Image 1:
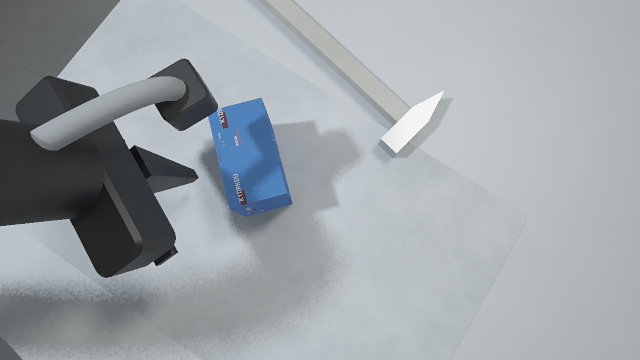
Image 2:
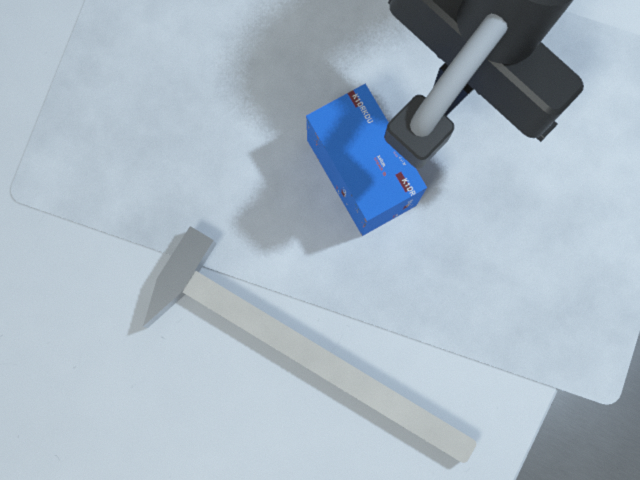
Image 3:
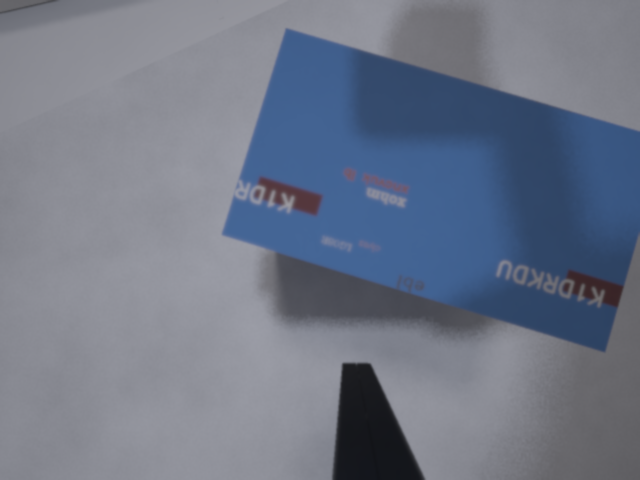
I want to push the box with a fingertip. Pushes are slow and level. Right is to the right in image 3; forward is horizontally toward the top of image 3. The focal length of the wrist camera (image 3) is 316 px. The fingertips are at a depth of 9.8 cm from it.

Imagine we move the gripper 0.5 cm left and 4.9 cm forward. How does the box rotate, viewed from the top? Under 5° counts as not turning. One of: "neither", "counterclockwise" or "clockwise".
clockwise

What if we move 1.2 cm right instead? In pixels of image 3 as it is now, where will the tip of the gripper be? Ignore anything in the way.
[395, 370]

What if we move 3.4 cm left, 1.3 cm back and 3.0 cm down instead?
[264, 372]

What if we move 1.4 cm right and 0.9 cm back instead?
[402, 399]

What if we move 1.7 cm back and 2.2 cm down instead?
[349, 393]
